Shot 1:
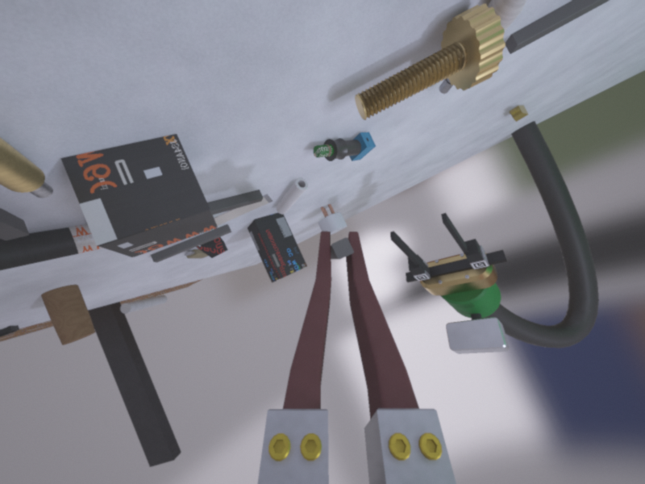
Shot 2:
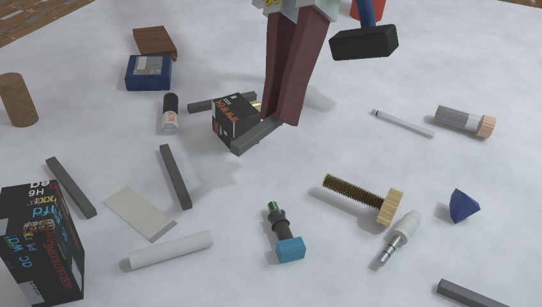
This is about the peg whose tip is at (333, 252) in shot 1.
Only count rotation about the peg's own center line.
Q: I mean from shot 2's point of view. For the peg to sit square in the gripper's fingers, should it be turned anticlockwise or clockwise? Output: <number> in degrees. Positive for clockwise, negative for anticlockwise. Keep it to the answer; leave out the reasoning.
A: -26

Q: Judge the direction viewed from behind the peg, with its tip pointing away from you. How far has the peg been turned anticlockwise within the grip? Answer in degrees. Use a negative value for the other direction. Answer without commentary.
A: 26
